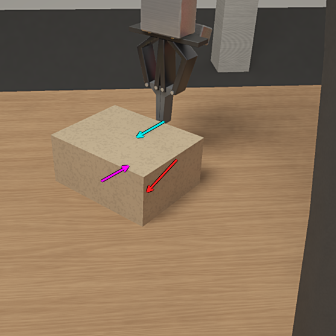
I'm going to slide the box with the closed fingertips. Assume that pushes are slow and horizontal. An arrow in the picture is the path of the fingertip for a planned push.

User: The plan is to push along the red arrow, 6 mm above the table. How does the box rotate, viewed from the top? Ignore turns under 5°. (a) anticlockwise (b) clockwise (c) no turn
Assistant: b
